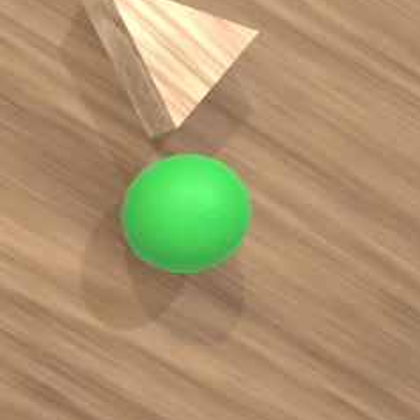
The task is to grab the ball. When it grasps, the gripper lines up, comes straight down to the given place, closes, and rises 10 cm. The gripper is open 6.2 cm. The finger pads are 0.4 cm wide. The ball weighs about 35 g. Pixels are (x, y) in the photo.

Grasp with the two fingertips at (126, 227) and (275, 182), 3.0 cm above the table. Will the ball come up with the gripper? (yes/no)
yes
